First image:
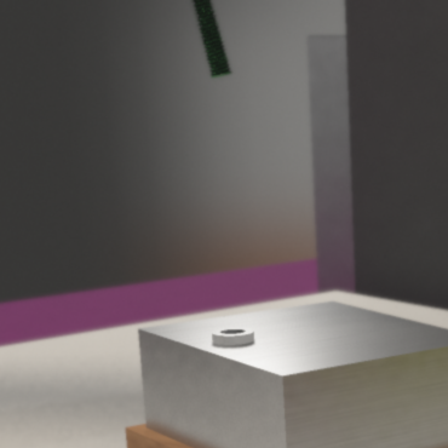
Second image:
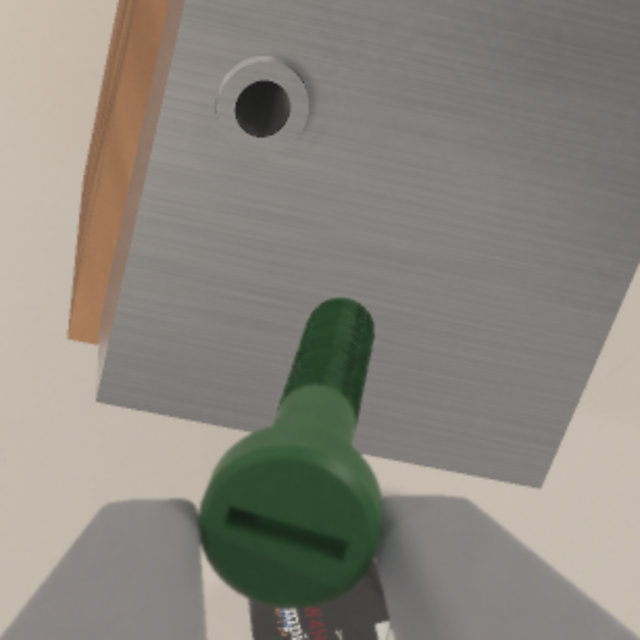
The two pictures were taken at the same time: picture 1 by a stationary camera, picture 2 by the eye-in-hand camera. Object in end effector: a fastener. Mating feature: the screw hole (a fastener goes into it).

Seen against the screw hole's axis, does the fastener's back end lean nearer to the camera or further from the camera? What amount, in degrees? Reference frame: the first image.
4 degrees nearer

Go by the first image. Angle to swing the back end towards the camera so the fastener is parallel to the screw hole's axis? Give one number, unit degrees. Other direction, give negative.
-4

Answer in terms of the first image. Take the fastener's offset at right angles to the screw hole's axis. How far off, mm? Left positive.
-1 mm

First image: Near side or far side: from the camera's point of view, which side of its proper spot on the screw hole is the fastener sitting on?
Far side

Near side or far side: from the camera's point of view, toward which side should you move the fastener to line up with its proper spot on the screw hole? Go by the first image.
Near side

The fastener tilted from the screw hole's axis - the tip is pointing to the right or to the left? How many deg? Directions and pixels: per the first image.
12 degrees right

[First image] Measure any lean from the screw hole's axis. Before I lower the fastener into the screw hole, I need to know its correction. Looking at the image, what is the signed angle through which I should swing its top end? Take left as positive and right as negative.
-12°
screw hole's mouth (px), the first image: (232, 331)
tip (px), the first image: (221, 75)
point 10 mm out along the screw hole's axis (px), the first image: (230, 295)
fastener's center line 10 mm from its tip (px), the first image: (211, 36)
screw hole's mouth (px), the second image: (262, 109)
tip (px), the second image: (340, 329)
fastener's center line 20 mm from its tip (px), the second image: (317, 416)
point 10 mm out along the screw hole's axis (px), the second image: (268, 132)
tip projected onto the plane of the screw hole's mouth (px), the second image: (277, 107)
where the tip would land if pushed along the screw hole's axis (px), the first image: (237, 330)

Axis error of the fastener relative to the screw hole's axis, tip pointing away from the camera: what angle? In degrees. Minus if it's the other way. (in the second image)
+8
